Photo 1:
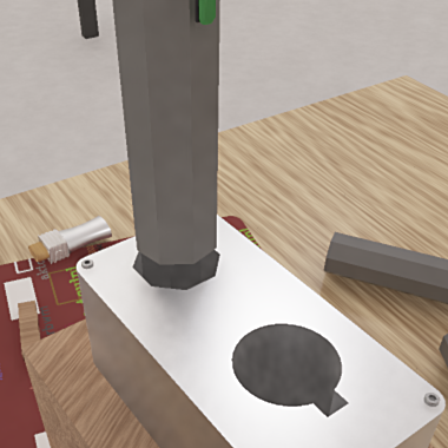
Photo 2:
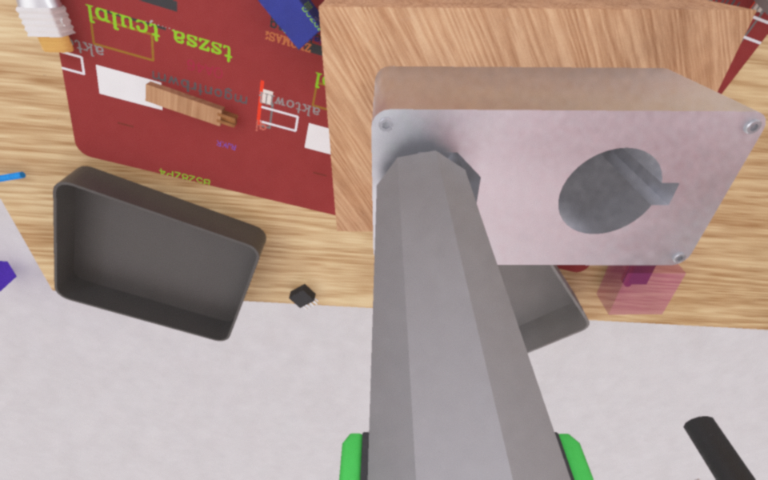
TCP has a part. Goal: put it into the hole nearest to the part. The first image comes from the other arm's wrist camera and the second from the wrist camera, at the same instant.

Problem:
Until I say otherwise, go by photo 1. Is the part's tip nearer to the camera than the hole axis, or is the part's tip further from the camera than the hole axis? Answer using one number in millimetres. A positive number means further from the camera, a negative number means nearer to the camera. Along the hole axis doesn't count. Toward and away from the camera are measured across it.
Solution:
+7
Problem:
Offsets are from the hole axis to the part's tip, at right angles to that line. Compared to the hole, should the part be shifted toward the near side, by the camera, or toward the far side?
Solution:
Toward the near side, 7 mm.
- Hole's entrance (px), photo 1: (176, 260)
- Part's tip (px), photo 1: (176, 238)
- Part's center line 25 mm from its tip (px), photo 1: (174, 191)
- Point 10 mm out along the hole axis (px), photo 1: (176, 242)
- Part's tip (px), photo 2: (422, 193)
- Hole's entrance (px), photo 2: (434, 193)
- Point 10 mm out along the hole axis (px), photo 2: (436, 205)
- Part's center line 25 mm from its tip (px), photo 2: (428, 229)
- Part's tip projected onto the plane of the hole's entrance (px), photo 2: (421, 184)
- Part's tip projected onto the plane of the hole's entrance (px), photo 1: (177, 251)
